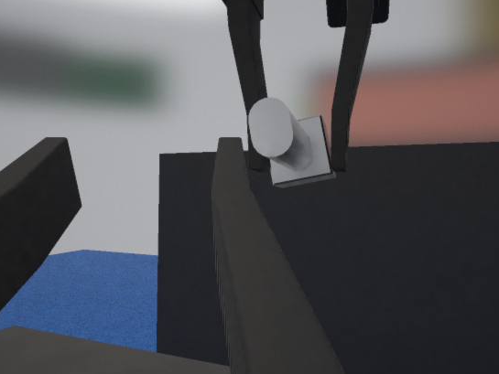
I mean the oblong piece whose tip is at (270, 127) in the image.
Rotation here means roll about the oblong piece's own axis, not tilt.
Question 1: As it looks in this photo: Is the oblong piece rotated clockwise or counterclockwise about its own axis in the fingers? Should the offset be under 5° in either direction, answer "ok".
Counterclockwise

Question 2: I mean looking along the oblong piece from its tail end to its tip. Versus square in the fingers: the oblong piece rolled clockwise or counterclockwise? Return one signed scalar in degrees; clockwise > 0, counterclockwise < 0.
+11

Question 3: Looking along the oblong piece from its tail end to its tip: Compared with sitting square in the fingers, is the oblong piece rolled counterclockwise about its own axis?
No
